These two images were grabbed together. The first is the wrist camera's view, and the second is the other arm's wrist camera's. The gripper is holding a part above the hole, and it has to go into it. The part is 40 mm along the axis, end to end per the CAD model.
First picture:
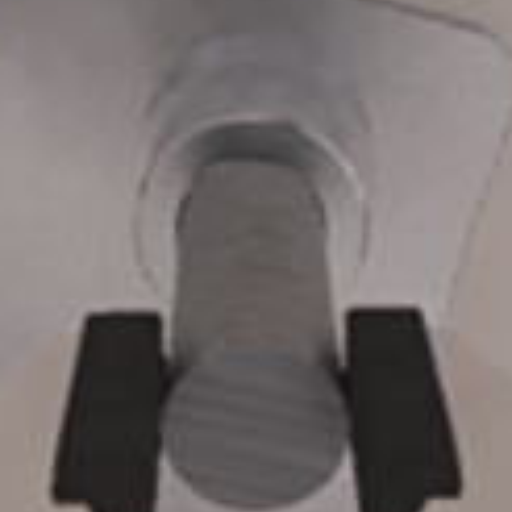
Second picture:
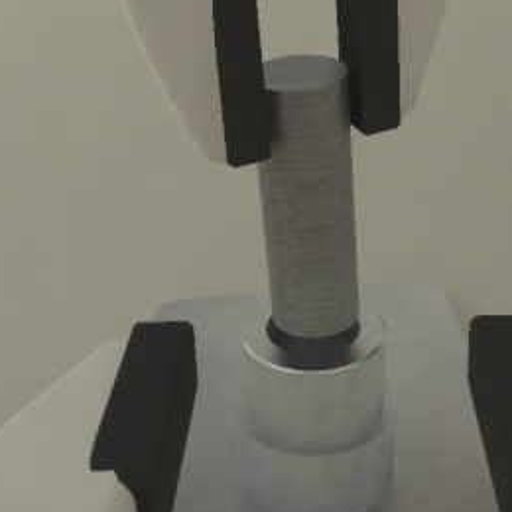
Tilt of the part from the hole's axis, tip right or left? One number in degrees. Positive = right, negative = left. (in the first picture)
-2
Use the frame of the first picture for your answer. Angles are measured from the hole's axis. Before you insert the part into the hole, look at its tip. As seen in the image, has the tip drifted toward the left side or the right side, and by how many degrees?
The left side, 2 degrees
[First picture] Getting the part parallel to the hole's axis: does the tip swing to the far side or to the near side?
far side
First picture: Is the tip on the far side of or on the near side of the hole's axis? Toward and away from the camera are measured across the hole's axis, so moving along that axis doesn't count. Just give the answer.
near side
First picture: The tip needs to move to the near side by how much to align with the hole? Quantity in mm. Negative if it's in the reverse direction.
-1.7
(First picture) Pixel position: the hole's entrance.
[250, 231]
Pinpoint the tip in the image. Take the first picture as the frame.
[251, 228]
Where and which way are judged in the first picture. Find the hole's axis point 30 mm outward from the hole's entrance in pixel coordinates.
[244, 348]
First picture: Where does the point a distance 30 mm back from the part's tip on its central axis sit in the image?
[254, 370]
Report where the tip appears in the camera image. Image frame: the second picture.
[316, 313]
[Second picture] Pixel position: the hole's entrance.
[313, 327]
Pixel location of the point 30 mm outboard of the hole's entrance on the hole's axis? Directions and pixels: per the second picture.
[309, 161]
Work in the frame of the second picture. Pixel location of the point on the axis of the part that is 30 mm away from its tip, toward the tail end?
[302, 137]
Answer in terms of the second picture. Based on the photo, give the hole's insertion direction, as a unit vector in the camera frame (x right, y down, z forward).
[0.02, 0.79, 0.61]
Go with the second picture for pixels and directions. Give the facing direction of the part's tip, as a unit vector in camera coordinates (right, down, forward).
[0.06, 0.82, 0.57]
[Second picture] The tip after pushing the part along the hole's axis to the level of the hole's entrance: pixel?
[316, 333]
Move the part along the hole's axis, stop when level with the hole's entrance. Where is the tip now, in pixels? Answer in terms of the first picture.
[252, 216]
